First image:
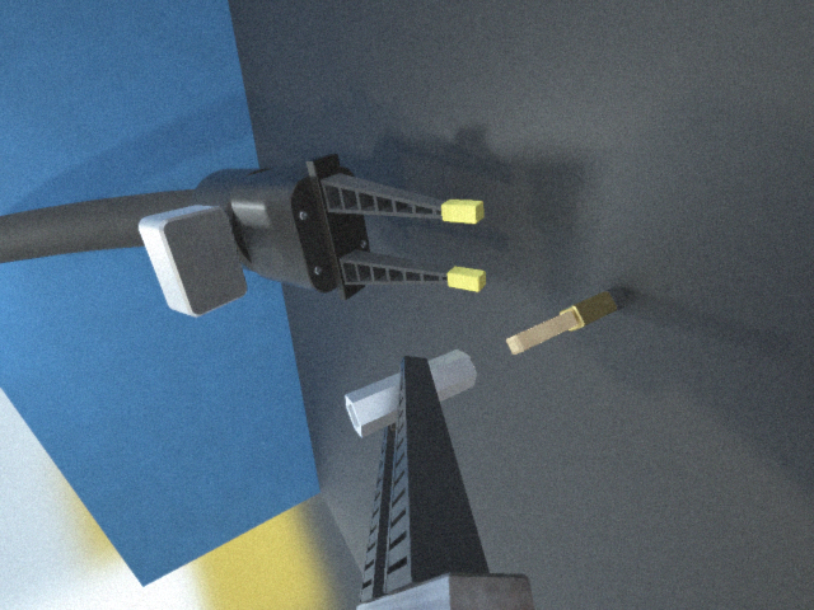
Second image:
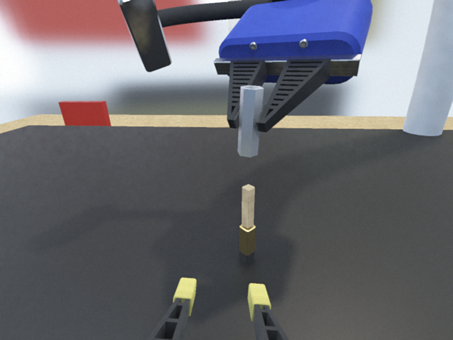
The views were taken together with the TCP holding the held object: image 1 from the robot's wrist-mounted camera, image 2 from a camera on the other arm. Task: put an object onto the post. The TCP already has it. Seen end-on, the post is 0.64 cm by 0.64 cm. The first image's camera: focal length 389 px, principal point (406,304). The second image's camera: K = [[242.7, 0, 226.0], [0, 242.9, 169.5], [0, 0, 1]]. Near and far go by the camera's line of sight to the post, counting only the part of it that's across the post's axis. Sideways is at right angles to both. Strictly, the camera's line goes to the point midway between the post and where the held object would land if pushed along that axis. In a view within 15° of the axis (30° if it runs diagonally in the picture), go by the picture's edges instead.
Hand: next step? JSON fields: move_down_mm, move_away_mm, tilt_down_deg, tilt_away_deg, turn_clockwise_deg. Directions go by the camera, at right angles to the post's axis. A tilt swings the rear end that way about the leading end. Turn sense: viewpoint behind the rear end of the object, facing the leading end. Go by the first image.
{"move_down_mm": 0.1, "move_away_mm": 1.4, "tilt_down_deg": 1, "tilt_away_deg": -5, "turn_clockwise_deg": 0}

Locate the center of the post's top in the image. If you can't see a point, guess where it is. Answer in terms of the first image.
(513,345)

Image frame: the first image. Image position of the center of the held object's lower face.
(465,367)

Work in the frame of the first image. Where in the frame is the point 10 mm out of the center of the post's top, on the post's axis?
(492,355)

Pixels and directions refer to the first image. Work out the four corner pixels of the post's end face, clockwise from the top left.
(505,341), (513,337), (520,350), (512,354)

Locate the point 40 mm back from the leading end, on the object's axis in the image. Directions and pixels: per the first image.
(354,415)

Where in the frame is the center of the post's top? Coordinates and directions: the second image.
(248,186)

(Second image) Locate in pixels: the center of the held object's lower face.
(247,153)

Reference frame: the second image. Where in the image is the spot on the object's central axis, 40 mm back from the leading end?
(252,87)

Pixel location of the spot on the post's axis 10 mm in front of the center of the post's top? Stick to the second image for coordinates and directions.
(248,172)

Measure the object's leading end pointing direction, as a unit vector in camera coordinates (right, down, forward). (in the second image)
[-0.02, 0.88, 0.48]

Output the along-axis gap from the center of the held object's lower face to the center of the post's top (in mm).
23.0 mm

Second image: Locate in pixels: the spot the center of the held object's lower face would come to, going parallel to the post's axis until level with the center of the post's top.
(246,185)

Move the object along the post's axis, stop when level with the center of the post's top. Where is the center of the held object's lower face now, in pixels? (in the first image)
(515,344)
